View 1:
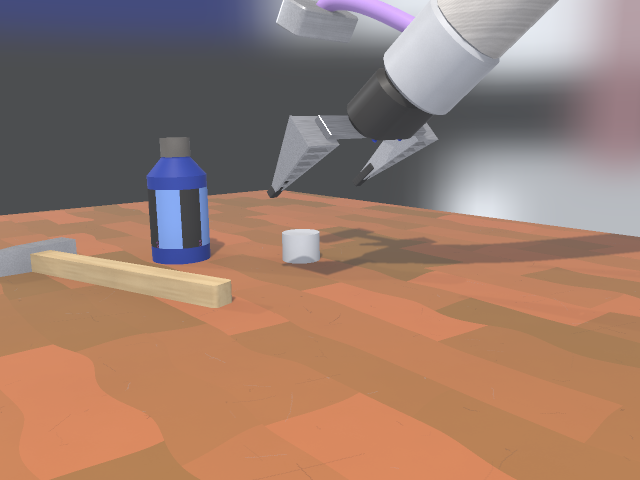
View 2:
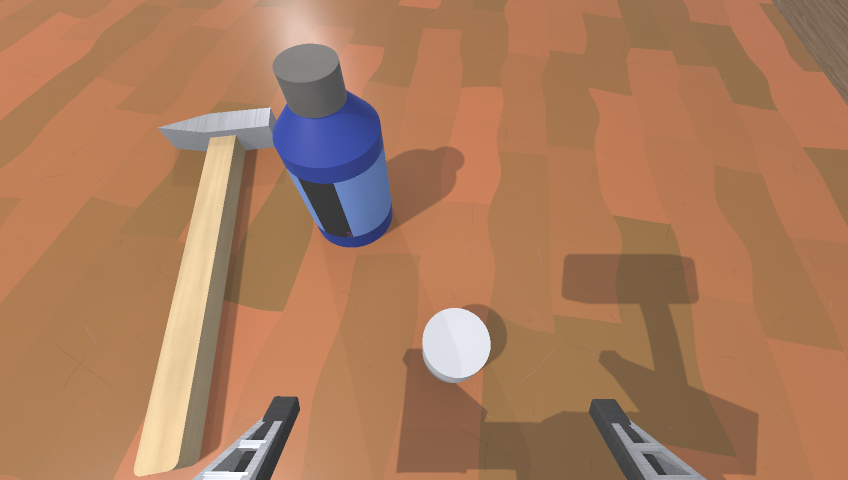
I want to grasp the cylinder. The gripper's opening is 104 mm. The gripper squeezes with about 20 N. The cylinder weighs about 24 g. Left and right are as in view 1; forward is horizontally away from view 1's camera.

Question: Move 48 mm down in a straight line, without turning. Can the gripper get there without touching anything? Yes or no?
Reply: Yes
